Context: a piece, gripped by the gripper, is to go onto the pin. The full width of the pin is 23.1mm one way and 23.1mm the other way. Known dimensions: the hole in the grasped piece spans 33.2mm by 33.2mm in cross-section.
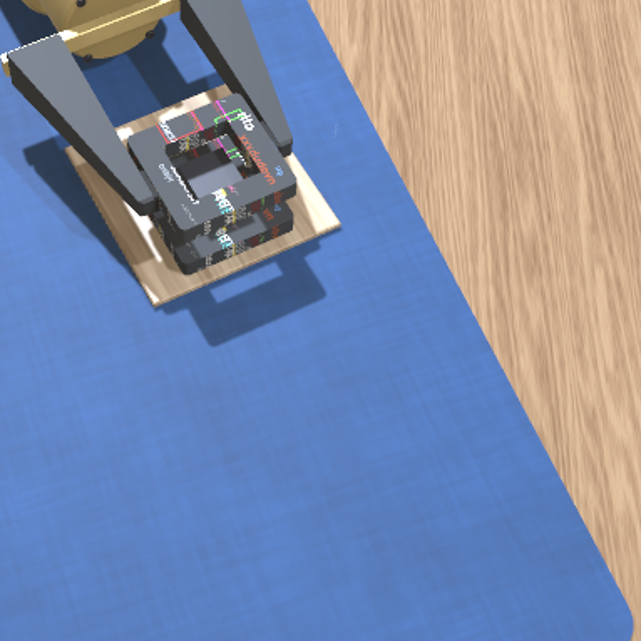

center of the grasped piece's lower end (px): (211, 173)
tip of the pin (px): (211, 174)
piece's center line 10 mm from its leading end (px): (211, 159)
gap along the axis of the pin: 6.8 mm
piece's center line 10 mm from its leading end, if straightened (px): (211, 159)
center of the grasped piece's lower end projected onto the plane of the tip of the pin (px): (211, 182)
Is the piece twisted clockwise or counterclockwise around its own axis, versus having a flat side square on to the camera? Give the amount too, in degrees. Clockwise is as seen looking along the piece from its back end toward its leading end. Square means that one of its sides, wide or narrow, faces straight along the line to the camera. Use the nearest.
counterclockwise, 26.1 degrees
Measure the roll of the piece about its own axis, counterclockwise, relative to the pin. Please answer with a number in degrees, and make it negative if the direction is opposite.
0.0
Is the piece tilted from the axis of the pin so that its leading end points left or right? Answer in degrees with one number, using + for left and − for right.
-0.1
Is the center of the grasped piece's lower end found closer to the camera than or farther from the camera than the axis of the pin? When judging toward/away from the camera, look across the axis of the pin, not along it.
closer
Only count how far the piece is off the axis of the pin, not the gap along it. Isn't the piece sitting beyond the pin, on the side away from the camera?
No
